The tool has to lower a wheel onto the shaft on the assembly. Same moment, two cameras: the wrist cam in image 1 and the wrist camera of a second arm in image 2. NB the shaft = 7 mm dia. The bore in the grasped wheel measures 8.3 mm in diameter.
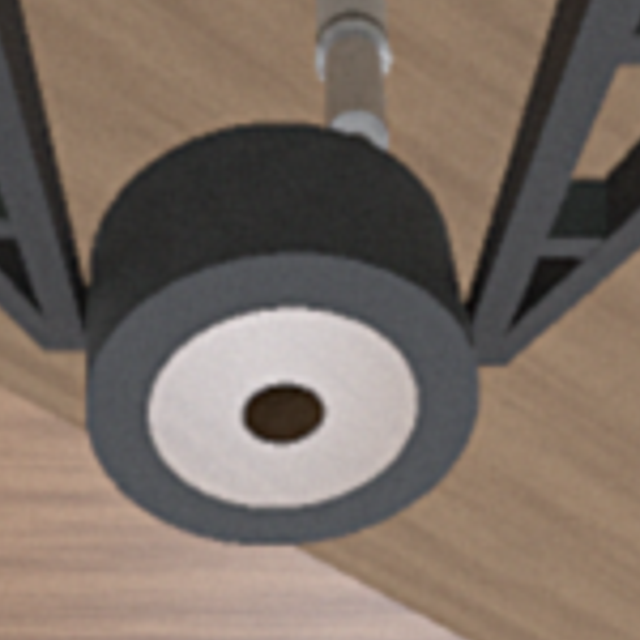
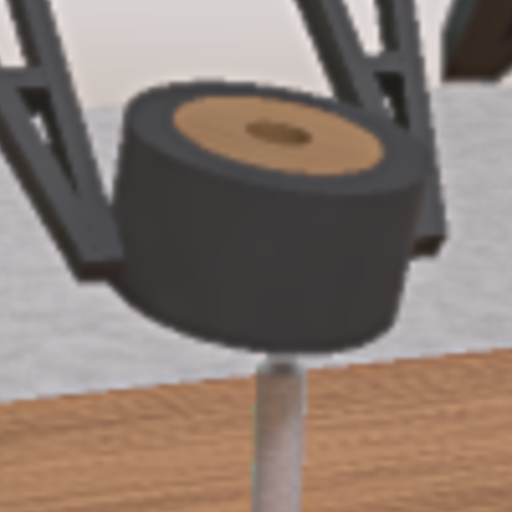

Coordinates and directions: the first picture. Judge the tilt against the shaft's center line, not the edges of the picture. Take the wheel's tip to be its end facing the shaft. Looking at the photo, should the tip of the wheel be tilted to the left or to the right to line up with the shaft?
To the right.
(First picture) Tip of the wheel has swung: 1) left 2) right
1
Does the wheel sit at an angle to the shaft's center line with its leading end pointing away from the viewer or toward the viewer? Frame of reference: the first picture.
toward
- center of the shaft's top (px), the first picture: [356, 148]
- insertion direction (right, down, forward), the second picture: [-0.02, 0.94, 0.33]
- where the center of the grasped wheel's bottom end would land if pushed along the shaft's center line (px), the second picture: [244, 384]
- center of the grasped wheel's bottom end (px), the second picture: [248, 290]
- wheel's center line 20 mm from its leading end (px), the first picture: [282, 406]
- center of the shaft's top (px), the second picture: [282, 357]
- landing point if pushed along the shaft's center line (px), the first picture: [272, 217]
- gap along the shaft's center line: 12.6 mm
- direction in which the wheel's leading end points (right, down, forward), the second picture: [-0.15, 0.89, 0.43]
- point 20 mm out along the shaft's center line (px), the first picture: [360, 239]
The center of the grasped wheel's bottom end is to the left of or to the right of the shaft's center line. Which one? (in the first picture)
left
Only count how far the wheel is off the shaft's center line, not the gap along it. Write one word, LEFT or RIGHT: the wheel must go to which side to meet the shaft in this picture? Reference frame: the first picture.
RIGHT
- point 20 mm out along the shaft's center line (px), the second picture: [289, 212]
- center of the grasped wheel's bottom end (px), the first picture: [270, 275]
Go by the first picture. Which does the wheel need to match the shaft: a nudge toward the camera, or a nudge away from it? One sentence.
It needs a nudge toward the camera.
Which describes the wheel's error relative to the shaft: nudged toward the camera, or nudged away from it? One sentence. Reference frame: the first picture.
It's nudged away from the camera.
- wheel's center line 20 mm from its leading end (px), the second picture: [276, 142]
